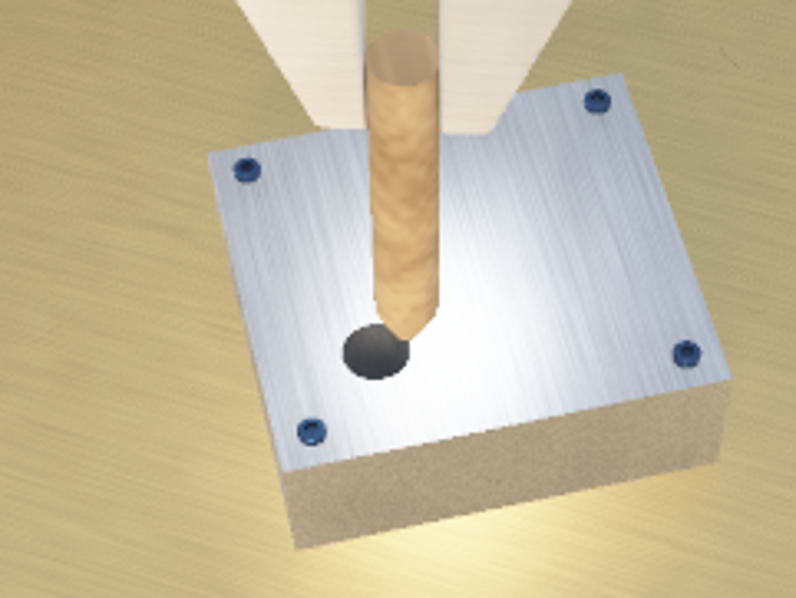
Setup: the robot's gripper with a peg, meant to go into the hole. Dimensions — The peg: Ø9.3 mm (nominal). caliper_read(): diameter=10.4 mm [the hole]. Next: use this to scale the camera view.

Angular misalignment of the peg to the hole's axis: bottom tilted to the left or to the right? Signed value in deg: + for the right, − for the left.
-2
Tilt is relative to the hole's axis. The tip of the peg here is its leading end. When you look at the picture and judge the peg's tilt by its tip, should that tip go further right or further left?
The tip should go further right.
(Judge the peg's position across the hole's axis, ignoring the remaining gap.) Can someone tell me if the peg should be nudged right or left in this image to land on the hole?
It should be nudged left.
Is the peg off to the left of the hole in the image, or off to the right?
It's off to the right.
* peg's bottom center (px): [406, 329]
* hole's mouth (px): [376, 351]
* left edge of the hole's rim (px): [341, 354]
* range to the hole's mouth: 30.2 cm
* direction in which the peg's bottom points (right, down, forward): [0.00, 0.42, 0.91]
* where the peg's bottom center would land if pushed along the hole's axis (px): [408, 350]
